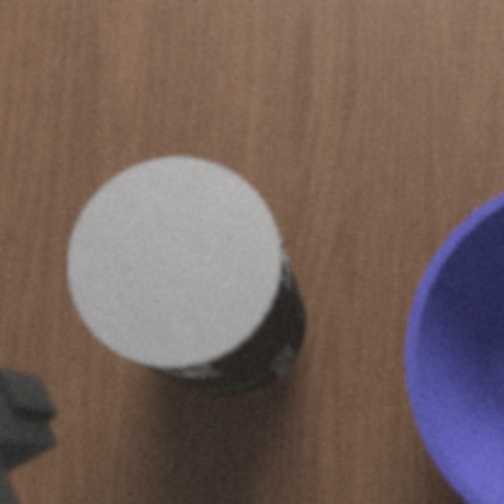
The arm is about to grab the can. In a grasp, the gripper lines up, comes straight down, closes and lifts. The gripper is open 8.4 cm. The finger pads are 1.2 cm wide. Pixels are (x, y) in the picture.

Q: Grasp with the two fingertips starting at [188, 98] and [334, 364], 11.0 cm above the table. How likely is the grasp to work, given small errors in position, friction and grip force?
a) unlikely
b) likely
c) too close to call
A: c
